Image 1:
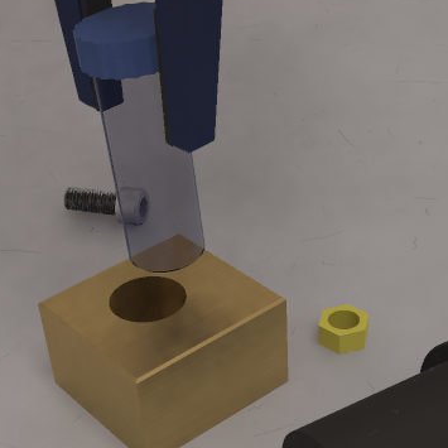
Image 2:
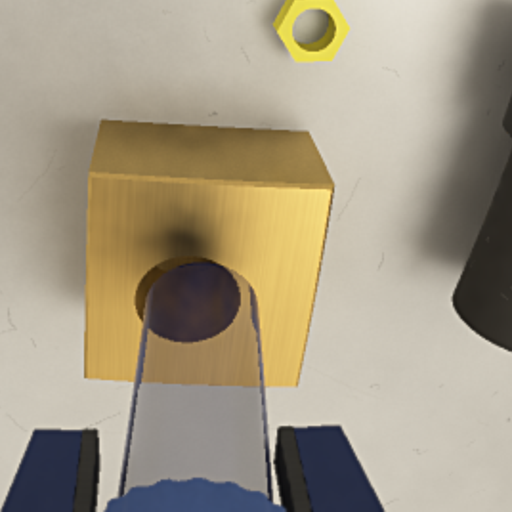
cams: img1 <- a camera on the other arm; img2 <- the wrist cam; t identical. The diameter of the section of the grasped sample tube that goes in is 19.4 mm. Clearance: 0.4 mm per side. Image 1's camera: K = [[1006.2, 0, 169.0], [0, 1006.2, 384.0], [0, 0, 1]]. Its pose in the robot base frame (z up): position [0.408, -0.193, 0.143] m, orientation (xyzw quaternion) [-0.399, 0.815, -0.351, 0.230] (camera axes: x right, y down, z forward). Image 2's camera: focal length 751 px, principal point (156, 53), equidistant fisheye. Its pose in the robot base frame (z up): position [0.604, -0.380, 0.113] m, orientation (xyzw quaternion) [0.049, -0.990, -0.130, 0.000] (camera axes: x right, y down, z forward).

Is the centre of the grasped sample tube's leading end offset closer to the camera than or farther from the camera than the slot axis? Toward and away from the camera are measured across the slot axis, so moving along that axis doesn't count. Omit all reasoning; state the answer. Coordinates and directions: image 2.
Closer
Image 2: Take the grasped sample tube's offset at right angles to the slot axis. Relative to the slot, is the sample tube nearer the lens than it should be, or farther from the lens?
Nearer
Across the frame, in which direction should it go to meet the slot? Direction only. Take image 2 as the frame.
left
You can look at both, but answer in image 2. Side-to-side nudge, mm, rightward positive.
-2.5 mm
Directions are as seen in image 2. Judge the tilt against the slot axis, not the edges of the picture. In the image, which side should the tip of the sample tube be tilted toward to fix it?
Left
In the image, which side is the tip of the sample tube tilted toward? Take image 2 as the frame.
Right
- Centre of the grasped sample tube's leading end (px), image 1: (167, 253)
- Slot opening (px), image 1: (147, 298)
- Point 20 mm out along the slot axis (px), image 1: (138, 232)
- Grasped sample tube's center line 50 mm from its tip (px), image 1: (134, 61)
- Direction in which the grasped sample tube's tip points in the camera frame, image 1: [0.14, 0.77, 0.62]
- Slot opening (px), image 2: (187, 301)
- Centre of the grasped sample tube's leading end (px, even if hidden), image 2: (201, 306)
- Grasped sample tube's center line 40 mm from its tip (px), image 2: (196, 477)
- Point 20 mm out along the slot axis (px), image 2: (190, 365)
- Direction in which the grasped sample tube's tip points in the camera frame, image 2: [0.07, -0.27, 0.96]
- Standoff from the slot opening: 11.5 mm
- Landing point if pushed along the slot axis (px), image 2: (199, 272)
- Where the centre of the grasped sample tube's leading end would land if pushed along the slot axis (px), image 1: (171, 290)
